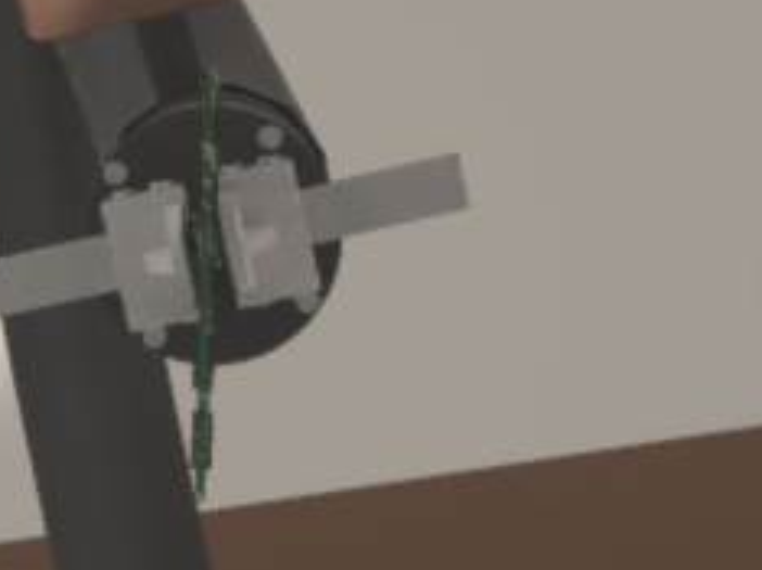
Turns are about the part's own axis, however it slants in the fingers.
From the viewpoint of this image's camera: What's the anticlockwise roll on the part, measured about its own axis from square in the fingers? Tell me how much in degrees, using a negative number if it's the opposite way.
-14.5

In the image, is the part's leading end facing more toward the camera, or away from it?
toward

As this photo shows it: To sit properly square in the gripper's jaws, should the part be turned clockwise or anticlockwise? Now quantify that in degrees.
anticlockwise, 14.5°
